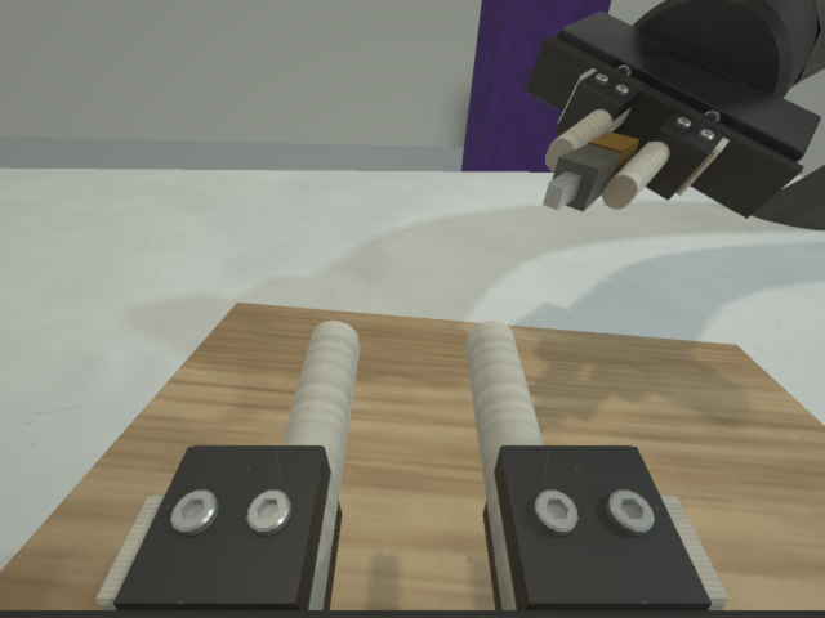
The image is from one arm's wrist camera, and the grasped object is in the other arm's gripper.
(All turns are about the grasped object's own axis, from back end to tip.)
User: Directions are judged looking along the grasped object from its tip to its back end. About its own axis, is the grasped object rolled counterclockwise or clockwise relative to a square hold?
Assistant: counterclockwise
